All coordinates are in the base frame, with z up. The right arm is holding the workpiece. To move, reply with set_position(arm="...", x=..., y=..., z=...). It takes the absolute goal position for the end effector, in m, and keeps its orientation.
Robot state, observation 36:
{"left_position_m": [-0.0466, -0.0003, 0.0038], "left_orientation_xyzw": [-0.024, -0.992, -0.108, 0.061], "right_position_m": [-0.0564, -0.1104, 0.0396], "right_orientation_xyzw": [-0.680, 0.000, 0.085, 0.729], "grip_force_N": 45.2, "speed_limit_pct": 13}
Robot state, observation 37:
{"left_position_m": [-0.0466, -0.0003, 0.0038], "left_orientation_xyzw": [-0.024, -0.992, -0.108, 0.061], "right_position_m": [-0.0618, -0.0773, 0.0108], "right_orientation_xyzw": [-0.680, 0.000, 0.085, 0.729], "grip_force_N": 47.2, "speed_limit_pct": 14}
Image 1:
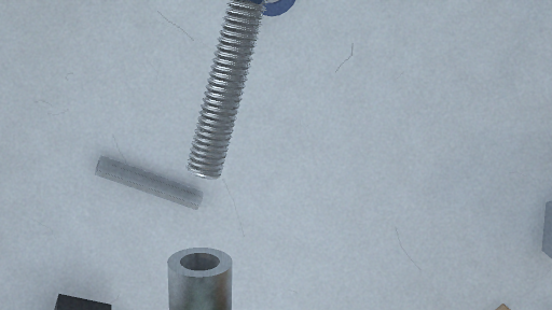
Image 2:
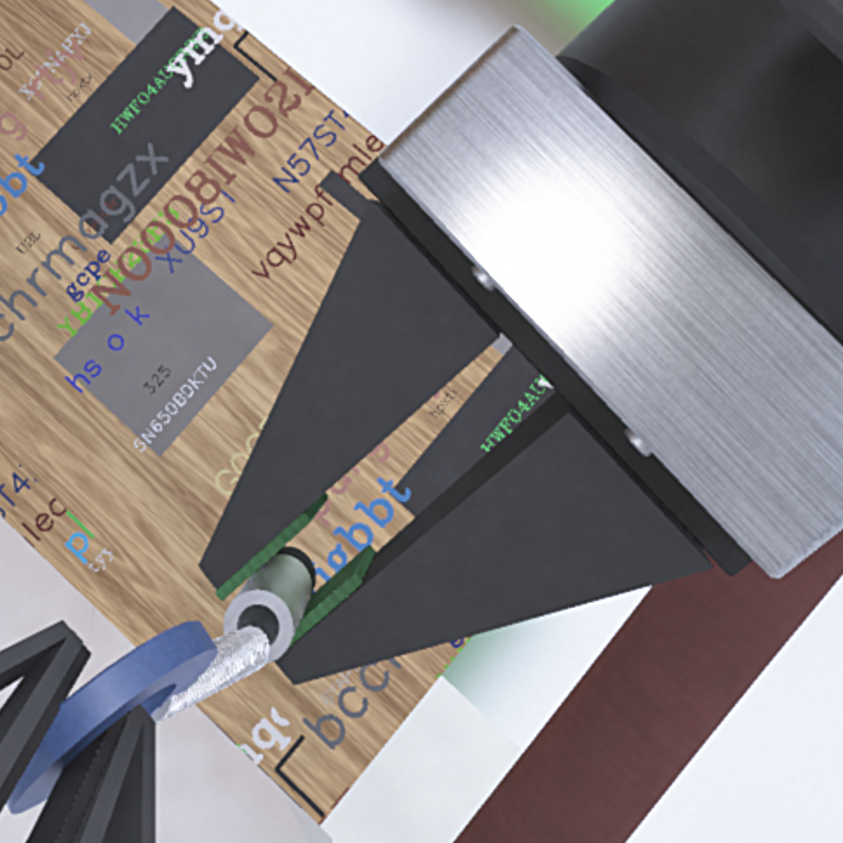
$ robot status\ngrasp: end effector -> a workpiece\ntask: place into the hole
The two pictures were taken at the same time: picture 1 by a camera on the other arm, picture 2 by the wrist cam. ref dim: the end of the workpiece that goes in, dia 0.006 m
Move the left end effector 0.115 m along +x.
set_position(arm="left", x=0.0684, y=-0.0003, z=0.0038)
